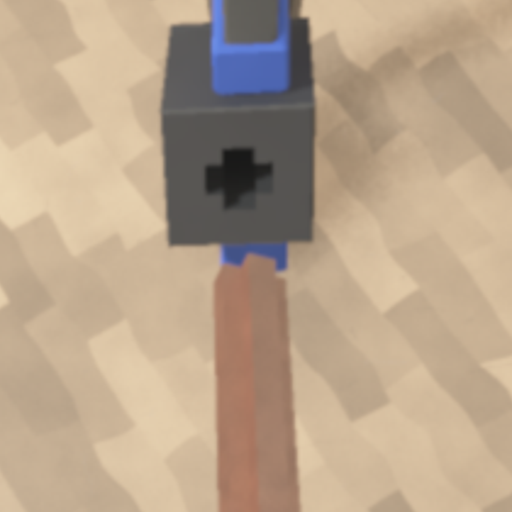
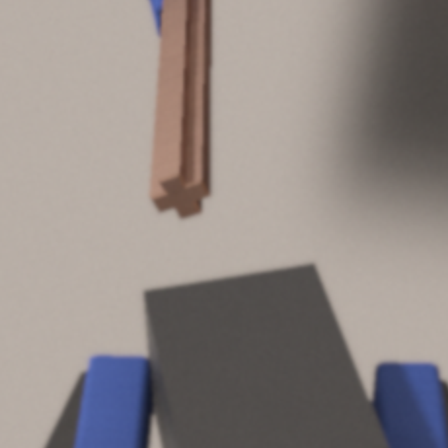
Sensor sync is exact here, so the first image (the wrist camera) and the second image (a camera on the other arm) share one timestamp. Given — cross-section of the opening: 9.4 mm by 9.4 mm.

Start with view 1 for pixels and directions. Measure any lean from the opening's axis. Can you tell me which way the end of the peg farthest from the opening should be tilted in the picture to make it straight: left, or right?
Left
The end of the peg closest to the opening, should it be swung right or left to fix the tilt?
It should be swung right.
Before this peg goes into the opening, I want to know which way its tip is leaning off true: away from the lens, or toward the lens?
Toward the lens
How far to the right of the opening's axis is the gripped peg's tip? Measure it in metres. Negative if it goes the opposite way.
0.002
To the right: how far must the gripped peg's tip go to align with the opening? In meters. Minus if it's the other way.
-0.002
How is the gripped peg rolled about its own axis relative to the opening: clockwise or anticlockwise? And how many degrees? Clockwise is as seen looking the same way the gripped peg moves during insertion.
22° clockwise
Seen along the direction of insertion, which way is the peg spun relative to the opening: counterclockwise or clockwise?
It's spun clockwise.
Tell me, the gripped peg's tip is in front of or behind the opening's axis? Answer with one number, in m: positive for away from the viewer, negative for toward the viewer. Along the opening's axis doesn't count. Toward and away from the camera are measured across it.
-0.001
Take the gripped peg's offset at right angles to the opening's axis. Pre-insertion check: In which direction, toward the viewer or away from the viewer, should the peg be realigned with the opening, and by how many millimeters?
Away from the viewer, 1 mm
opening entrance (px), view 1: (238, 179)
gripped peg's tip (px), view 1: (249, 278)
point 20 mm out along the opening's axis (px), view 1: (237, 251)
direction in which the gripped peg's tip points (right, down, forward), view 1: [0.04, -0.79, 0.61]
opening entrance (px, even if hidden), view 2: (229, 333)
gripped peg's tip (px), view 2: (180, 198)
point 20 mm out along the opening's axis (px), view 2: (197, 227)
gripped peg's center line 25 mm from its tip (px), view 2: (183, 99)
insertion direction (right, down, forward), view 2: [0.18, 0.63, -0.76]
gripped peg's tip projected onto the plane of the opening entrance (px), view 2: (222, 343)
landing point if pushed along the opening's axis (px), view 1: (250, 172)
